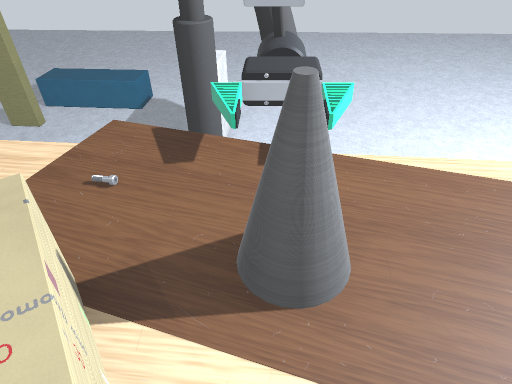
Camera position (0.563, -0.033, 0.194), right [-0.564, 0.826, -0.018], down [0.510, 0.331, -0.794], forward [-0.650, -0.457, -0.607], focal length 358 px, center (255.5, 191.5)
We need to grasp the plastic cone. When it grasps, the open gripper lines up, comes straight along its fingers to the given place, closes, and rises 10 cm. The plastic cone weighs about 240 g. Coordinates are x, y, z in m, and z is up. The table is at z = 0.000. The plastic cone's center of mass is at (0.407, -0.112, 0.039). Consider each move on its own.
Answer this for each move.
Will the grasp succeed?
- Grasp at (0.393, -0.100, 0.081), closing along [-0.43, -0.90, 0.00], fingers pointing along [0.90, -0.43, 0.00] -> No
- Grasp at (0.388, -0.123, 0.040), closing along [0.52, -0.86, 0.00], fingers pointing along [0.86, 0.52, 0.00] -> No
